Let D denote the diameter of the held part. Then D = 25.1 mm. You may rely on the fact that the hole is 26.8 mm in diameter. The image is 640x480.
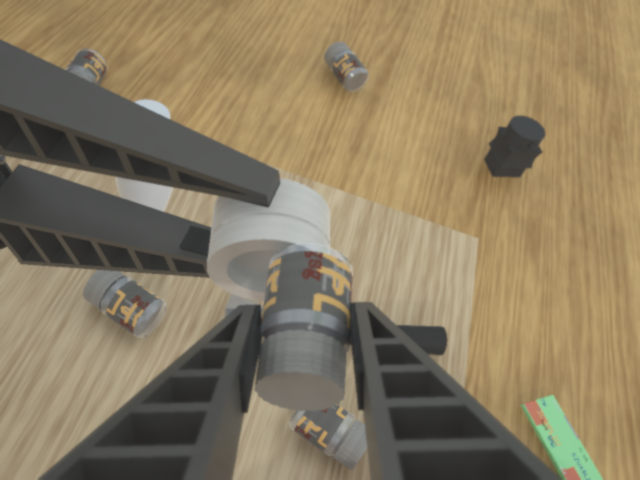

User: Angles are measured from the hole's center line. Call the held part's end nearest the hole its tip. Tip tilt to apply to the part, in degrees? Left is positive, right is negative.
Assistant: +4°
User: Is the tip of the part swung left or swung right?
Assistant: It's swung right.
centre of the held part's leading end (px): (311,264)
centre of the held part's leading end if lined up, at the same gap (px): (268,279)
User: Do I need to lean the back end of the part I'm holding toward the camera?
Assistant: No.
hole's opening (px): (268,272)
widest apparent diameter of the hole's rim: 84 px
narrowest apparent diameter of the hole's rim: 42 px
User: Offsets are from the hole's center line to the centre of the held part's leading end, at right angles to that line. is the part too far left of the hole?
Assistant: no
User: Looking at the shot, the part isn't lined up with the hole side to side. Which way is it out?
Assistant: Right
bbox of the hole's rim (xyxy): [226, 250, 310, 292]
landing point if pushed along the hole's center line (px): (311,257)
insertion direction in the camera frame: [0.01, -0.84, 0.55]
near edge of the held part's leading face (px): (313,243)
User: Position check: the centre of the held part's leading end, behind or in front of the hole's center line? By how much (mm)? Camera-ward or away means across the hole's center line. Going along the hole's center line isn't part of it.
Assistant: 10 mm in front
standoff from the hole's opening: 2 mm
